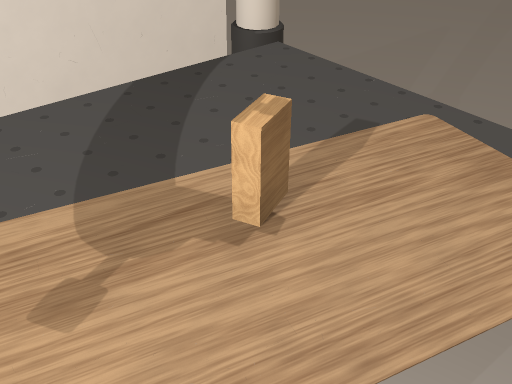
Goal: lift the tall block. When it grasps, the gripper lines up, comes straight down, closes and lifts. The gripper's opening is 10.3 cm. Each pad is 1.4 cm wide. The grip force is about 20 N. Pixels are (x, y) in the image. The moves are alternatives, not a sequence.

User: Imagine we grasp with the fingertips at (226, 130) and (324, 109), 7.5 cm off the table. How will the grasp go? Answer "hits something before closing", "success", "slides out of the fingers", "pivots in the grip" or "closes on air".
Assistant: slides out of the fingers

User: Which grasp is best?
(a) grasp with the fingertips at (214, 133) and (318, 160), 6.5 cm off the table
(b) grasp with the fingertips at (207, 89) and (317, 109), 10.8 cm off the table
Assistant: (a)

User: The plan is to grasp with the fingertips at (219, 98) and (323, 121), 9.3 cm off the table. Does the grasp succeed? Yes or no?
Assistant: Yes

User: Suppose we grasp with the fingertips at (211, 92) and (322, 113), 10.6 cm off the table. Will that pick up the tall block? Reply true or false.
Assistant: false

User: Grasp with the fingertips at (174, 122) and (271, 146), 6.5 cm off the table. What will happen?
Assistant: A finger hits the tall block on the way in.

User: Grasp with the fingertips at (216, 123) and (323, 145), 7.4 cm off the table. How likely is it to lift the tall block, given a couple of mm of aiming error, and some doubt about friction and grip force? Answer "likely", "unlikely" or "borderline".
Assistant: likely

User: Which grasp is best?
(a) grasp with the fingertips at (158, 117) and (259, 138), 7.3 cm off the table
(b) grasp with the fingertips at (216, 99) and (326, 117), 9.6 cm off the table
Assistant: (b)

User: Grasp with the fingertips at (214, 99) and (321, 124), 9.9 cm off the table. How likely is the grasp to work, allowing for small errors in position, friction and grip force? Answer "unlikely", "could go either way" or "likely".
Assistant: could go either way
